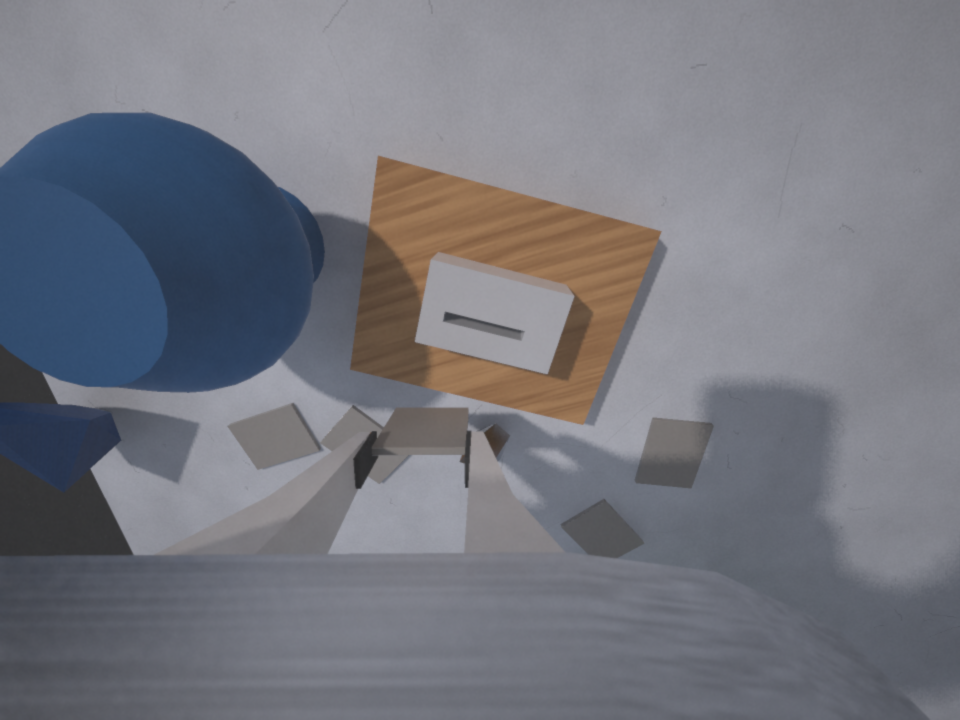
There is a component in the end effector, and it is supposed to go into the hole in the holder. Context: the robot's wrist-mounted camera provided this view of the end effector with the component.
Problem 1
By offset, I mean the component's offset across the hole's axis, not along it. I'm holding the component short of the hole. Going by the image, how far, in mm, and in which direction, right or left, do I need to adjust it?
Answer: 9.9 mm, right

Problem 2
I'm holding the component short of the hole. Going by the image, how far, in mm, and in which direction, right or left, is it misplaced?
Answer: 9.9 mm, left

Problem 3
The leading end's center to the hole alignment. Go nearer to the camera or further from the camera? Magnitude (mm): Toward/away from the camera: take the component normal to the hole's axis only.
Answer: nearer, 31.6 mm

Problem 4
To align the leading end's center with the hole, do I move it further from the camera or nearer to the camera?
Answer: nearer

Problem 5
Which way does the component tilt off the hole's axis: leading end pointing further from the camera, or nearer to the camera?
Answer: further

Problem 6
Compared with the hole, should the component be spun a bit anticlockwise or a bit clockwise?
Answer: clockwise

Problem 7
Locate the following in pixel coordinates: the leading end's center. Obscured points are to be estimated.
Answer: (432, 410)

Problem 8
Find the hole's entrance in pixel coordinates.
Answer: (483, 326)

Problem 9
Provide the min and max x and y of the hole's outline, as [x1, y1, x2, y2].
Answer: [442, 311, 524, 341]

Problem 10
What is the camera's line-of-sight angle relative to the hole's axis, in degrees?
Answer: 18 degrees

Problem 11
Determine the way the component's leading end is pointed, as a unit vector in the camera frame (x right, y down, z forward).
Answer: [0.00, -0.21, 0.98]

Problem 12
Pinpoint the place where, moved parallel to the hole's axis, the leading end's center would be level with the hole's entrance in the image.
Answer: (433, 406)

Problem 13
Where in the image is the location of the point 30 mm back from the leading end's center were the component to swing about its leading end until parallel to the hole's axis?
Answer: (415, 467)
